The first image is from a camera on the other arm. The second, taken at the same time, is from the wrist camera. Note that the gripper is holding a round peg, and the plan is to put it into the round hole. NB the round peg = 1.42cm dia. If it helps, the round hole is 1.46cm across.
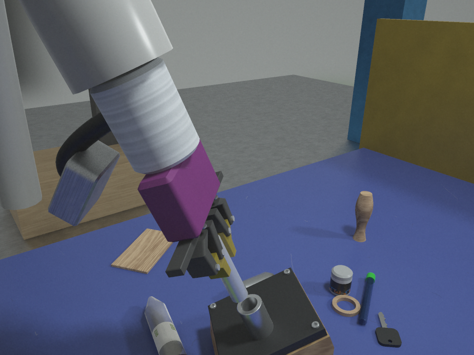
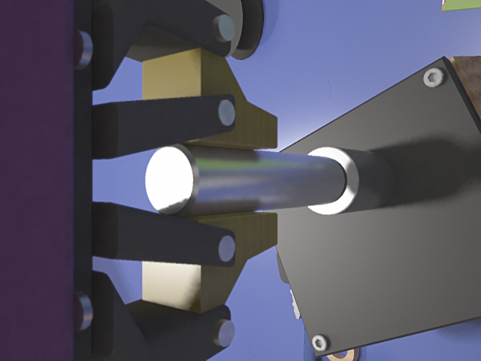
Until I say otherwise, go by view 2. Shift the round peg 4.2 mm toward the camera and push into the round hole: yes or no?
No. That move goes the wrong way. Move the round peg 4.2 mm away from the camera. Then push it straight in.
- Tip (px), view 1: (240, 296)
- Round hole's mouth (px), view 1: (249, 304)
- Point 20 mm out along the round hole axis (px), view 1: (240, 286)
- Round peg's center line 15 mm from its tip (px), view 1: (233, 283)
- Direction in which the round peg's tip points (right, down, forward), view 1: [0.36, 0.82, 0.45]
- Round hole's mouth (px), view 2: (325, 180)
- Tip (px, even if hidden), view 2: (323, 180)
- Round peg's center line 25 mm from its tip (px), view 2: (275, 180)
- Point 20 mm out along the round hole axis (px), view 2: (292, 180)
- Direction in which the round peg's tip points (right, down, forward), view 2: [0.61, 0.00, 0.79]
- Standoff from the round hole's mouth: 9.6 mm
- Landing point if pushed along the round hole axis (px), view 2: (338, 180)
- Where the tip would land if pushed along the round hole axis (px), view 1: (244, 304)
